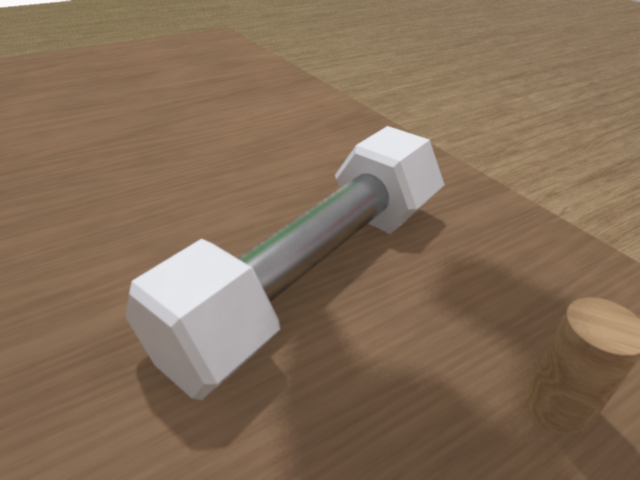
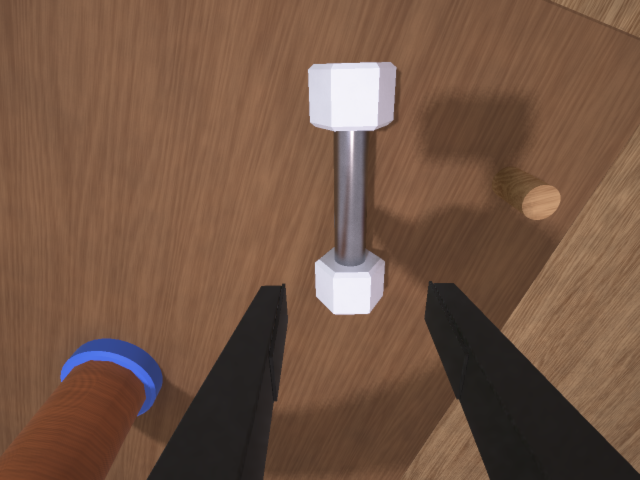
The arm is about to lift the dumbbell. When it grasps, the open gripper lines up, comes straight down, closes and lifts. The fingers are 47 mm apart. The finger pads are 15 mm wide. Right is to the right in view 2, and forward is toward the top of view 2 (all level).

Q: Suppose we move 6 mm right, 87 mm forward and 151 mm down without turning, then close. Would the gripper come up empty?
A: Yes.
